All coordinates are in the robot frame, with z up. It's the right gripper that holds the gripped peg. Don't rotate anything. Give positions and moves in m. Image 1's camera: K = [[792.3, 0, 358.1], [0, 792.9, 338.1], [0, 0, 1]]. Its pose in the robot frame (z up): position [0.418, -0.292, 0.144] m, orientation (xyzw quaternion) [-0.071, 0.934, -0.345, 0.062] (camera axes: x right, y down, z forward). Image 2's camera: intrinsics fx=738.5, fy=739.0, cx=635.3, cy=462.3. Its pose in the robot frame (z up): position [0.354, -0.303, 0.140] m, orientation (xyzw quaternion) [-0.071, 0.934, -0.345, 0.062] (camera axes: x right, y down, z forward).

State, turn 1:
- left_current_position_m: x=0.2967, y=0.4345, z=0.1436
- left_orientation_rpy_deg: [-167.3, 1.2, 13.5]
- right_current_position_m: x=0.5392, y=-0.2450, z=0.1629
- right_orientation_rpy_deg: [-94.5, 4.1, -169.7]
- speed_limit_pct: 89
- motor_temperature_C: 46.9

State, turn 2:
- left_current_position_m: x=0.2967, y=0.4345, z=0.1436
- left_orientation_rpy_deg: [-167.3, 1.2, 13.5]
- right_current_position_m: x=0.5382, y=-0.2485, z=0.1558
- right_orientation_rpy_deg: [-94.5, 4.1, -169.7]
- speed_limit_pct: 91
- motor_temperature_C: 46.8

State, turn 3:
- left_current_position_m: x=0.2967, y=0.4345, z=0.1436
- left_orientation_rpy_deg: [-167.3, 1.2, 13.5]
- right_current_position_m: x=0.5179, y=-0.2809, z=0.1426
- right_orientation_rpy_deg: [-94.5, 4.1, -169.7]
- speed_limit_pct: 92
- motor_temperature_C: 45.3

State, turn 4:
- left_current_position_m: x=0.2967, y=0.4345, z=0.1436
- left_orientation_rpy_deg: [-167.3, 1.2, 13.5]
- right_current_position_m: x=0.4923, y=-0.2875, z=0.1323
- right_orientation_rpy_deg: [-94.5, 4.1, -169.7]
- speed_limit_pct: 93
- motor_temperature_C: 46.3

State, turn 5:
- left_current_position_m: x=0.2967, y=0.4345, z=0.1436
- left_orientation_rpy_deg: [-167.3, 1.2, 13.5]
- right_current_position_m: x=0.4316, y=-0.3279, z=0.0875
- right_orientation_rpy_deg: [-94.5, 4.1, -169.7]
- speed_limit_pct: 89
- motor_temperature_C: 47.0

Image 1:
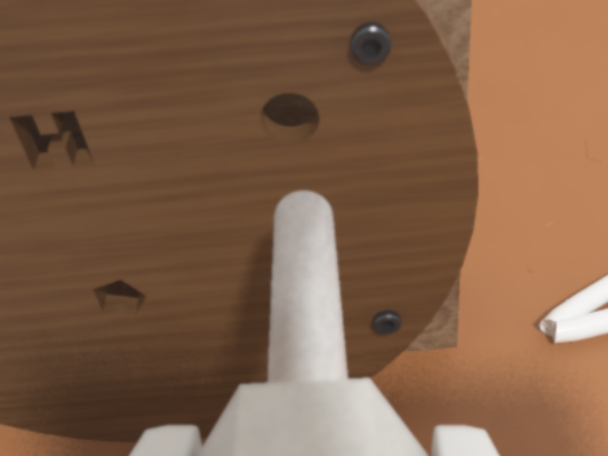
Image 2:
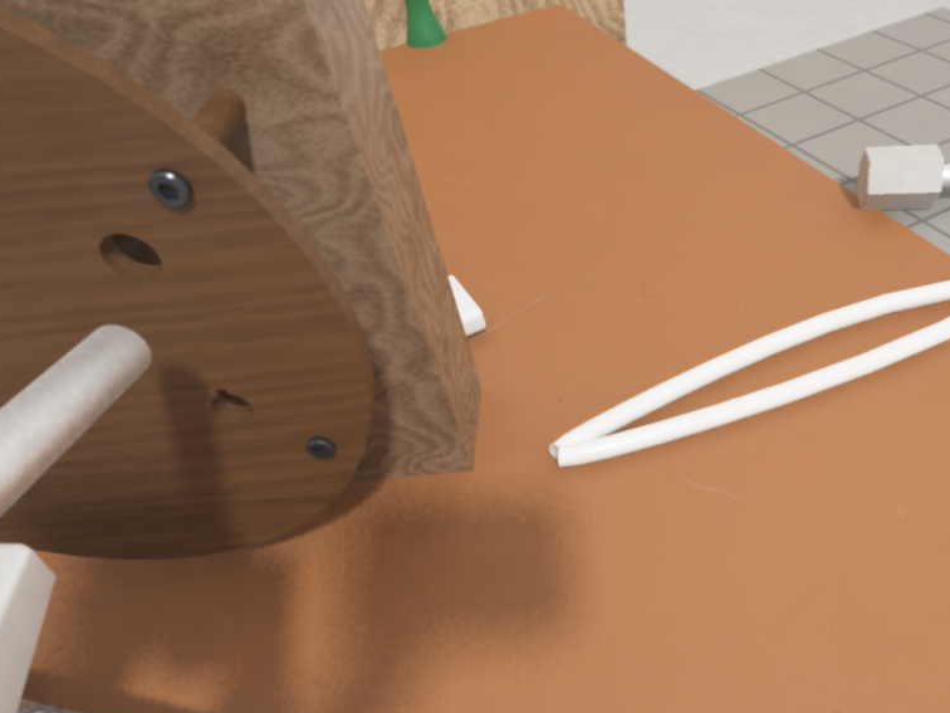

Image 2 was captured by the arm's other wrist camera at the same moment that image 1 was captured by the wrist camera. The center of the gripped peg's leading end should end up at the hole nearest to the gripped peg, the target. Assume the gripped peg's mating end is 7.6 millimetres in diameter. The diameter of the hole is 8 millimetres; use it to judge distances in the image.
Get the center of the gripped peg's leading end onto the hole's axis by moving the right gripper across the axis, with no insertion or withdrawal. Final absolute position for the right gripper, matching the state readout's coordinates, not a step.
x=0.4325, y=-0.3277, z=0.0932
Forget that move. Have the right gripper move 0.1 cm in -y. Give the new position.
x=0.4316, y=-0.3289, z=0.0875
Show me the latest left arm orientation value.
[-167.3, 1.2, 13.5]
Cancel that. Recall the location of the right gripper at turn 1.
x=0.5392, y=-0.2450, z=0.1629
